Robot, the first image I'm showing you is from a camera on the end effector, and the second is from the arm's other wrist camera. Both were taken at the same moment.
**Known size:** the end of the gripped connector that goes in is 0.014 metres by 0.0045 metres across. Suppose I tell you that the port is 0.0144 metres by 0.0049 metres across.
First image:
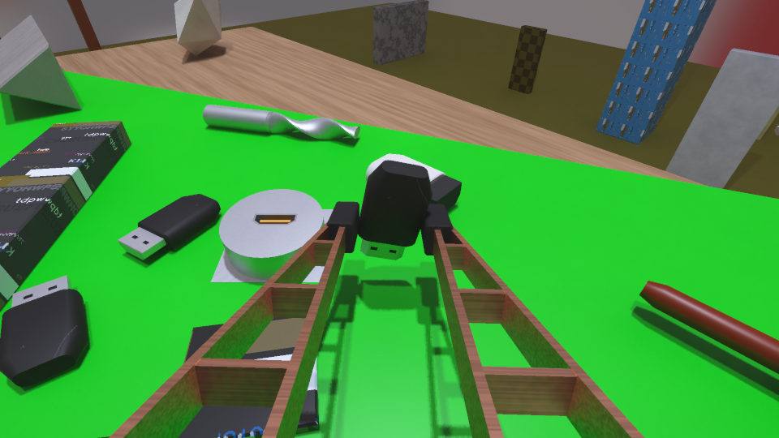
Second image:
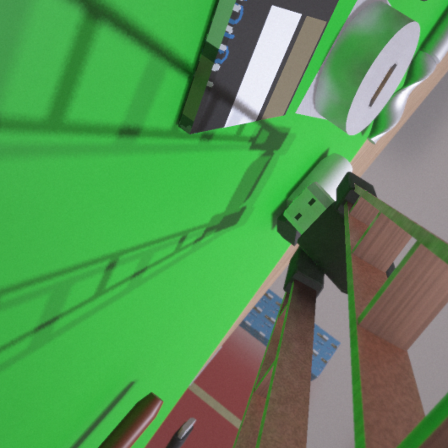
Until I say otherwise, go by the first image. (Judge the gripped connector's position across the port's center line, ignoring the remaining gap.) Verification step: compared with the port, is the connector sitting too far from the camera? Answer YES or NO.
NO
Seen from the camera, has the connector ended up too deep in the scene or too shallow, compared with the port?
Too shallow
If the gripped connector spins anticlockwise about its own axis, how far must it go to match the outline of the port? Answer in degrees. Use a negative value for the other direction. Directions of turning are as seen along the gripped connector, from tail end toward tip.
2
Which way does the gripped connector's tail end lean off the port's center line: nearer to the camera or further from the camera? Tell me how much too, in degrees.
nearer, 3 deg
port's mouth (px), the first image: (274, 219)
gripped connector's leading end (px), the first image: (381, 253)
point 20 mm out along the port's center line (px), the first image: (263, 174)
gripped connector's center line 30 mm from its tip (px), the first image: (401, 183)
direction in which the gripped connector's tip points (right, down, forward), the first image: [-0.20, 0.72, 0.67]
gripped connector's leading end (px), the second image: (298, 198)
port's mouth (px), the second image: (381, 85)
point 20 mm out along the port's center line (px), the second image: (436, 121)
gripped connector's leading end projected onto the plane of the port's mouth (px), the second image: (294, 195)
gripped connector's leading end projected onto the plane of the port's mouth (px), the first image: (381, 256)
